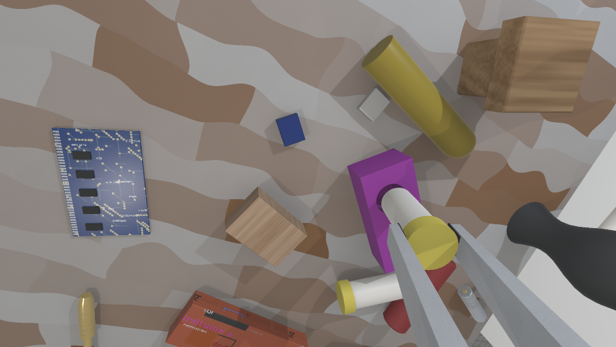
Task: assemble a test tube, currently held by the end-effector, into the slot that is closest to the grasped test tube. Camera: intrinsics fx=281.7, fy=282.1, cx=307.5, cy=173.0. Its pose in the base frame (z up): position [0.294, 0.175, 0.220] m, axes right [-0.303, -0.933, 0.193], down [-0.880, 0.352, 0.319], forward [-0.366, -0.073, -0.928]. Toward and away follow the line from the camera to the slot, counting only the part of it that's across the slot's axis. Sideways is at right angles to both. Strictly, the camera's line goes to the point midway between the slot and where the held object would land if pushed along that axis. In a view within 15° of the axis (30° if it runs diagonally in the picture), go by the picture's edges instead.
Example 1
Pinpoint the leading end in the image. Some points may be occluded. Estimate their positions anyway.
(396, 202)

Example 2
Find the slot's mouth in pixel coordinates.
(391, 198)

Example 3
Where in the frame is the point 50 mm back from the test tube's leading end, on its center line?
(421, 233)

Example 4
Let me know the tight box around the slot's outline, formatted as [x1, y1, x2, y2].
[376, 183, 406, 213]

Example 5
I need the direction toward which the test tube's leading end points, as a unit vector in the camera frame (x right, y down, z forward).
[0.00, -0.29, 0.96]

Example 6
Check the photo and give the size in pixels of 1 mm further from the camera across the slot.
1.0

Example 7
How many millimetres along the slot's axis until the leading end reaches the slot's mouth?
4 mm

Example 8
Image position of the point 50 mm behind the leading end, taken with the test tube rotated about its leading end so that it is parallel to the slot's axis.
(435, 235)

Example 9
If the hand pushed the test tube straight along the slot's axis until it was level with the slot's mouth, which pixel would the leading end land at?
(394, 200)

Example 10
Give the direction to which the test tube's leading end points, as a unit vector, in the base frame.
[-0.09, -0.17, -0.98]

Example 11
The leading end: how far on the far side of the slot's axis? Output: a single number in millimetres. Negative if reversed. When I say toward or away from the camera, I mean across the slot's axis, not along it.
3

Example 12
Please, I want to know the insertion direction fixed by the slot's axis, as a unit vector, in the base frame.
[0.00, 0.00, -1.00]

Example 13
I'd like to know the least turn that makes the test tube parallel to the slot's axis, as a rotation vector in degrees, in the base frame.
[10, -5, 0]

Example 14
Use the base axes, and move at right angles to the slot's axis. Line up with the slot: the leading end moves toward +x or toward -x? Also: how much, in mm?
+x, 2 mm

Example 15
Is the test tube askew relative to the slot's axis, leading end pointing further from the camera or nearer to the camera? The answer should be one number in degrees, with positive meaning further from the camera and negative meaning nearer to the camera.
10
